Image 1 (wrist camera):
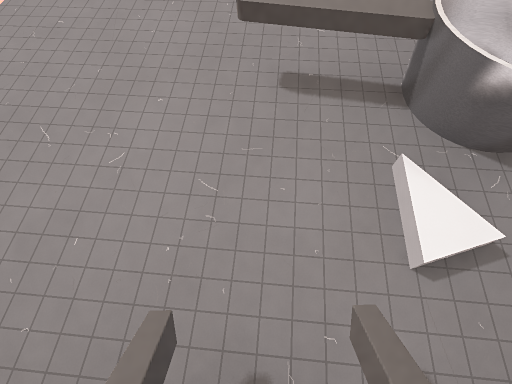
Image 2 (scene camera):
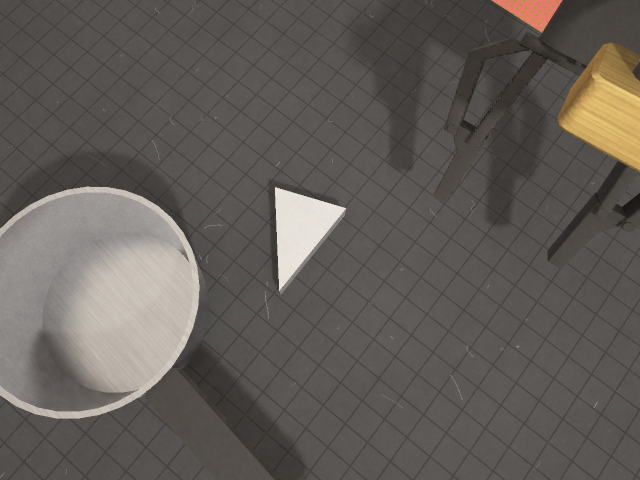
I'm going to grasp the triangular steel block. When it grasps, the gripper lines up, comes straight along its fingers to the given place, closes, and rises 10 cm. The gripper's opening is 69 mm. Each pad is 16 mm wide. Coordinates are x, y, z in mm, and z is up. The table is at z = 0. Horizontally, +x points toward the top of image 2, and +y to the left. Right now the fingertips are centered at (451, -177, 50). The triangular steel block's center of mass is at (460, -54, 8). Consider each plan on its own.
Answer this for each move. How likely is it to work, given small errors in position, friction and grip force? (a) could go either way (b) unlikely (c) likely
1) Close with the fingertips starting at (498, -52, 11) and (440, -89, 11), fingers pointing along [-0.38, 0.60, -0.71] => b
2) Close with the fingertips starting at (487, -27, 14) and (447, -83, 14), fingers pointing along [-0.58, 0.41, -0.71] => c
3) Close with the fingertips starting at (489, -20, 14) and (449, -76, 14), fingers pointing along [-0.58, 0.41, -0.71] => c
